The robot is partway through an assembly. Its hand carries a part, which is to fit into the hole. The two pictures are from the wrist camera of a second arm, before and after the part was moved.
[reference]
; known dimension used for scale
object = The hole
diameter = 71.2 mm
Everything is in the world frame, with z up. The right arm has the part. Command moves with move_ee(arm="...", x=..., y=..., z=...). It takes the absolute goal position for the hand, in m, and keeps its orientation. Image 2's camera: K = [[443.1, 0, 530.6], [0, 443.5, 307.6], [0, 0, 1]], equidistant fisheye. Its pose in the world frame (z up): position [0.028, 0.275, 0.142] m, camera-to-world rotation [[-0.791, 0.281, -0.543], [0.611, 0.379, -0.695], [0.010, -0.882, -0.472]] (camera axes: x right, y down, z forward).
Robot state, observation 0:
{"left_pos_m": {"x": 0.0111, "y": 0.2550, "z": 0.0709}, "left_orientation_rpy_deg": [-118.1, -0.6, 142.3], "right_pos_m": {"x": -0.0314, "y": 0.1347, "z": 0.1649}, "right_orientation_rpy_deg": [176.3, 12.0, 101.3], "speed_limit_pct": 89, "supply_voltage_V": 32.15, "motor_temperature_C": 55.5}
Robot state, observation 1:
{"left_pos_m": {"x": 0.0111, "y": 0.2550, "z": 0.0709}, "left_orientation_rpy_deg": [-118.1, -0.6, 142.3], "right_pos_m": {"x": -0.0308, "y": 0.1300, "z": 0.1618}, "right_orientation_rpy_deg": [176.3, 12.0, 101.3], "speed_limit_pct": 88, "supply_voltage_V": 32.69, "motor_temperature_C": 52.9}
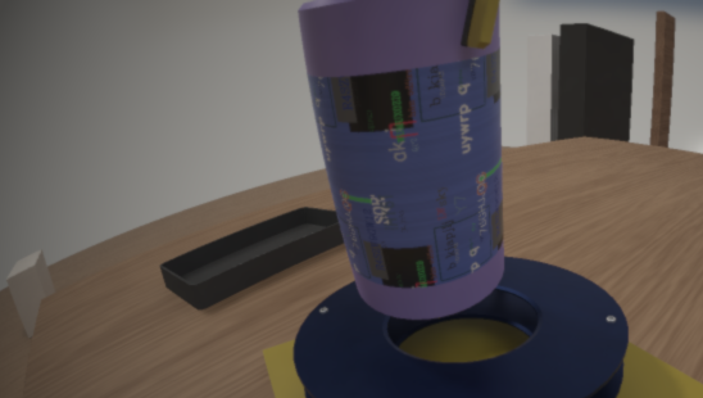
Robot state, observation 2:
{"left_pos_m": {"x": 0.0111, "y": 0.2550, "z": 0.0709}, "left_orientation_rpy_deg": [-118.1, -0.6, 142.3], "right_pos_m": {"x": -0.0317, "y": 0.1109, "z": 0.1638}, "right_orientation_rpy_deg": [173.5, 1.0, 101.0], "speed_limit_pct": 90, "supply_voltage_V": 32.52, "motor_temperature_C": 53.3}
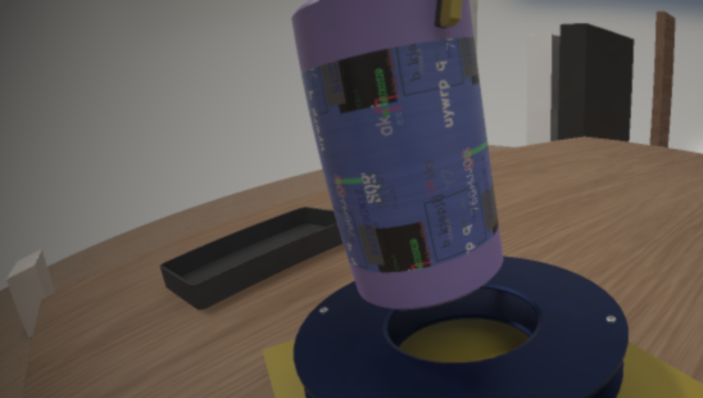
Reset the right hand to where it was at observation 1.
move_ee(arm="right", x=-0.0308, y=0.1300, z=0.1618)

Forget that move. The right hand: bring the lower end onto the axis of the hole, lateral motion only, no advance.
move_ee(arm="right", x=-0.0439, y=0.1148, z=0.1638)
